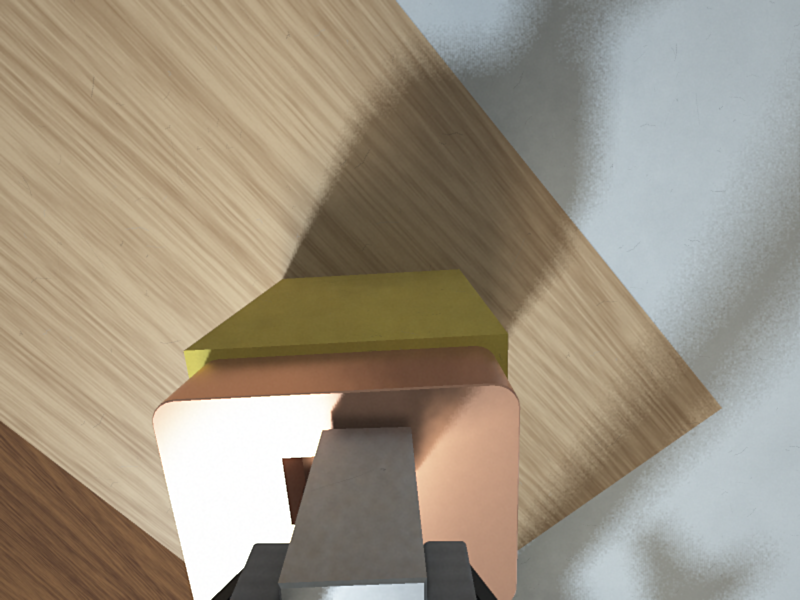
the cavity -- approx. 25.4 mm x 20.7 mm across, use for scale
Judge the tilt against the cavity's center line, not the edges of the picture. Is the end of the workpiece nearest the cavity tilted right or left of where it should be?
left
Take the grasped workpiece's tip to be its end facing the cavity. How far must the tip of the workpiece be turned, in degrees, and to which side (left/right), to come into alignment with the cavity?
2 degrees, right
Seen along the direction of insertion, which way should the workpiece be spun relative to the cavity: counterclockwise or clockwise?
It should be spun counterclockwise.
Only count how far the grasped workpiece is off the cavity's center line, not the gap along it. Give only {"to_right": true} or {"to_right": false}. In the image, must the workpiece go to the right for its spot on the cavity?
{"to_right": false}
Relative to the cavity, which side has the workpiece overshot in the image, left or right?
Right
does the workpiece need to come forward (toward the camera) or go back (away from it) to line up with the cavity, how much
back, 13.1 mm
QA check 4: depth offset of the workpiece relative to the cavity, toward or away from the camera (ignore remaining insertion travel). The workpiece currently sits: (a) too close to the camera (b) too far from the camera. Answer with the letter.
a
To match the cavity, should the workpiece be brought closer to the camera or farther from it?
Farther
